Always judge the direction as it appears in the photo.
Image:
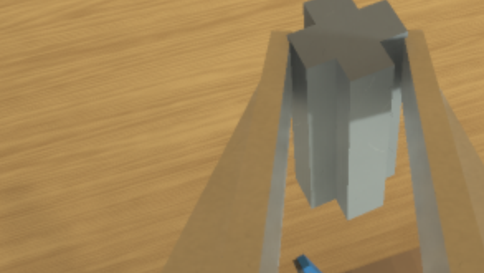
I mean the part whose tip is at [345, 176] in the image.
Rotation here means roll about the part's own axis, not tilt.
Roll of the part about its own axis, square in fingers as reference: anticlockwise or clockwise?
Anticlockwise
